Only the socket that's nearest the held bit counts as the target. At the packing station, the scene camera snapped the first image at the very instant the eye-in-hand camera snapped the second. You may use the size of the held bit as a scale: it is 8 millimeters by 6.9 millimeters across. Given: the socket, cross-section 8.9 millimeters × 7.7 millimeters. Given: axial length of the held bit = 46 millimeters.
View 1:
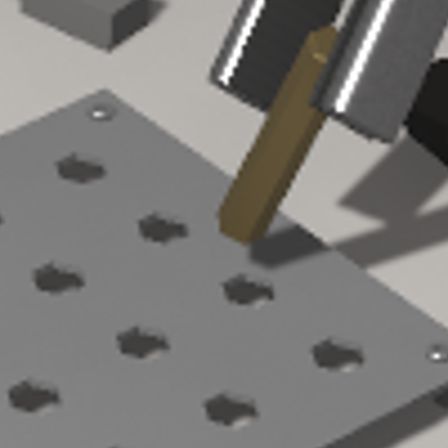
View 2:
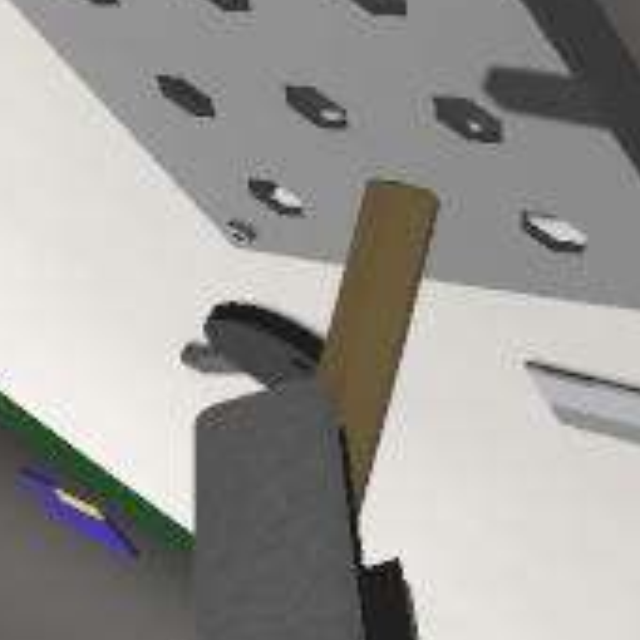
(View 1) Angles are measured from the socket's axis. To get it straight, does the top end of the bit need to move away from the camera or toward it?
Away

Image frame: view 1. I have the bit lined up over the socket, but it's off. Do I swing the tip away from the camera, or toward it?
Toward the camera.

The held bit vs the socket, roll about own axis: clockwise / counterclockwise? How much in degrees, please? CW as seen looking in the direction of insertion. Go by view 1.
clockwise, 1°

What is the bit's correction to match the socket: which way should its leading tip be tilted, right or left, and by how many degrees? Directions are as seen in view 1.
Right, 15 degrees

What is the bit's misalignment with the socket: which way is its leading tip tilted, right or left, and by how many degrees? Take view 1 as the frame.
Left, 15 degrees
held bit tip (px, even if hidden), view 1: (239, 226)
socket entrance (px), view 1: (249, 290)
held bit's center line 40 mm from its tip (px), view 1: (321, 69)
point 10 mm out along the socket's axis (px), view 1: (253, 238)
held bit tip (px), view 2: (405, 187)
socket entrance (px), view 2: (467, 119)
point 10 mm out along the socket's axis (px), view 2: (424, 198)
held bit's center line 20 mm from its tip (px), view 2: (354, 385)
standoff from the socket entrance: 10.8 mm
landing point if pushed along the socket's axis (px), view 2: (452, 102)
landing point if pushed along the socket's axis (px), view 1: (235, 281)
